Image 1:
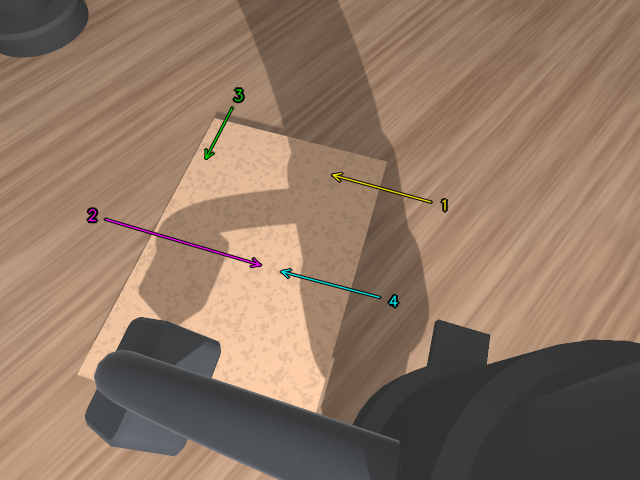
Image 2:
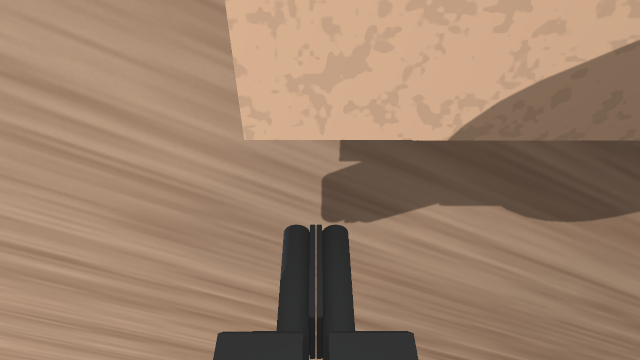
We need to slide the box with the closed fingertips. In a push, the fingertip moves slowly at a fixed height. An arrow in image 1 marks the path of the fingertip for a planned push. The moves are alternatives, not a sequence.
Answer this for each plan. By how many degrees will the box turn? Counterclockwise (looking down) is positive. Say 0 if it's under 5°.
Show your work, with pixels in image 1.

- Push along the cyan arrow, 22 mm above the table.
Center of mass: (254, 263)
Path: (379, 297) to (281, 271)
Looking along the push, its line passes 3 mm left of the center of mass.
That leaves almost no lever to turn it.
Answer: 0

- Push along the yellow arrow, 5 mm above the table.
Center of mass: (254, 263)
Path: (431, 202) to (333, 175)
Looking along the push, its line passes 83 mm right of the center of mass.
Pushing on the right turns it counterclockwise.
Answer: 18

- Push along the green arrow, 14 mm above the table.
Center of mass: (254, 263)
Path: (232, 107) to (206, 158)
Looking along the push, its line passes 61 mm right of the center of mass.
Pushing on the right turns it counterclockwise.
Answer: 9
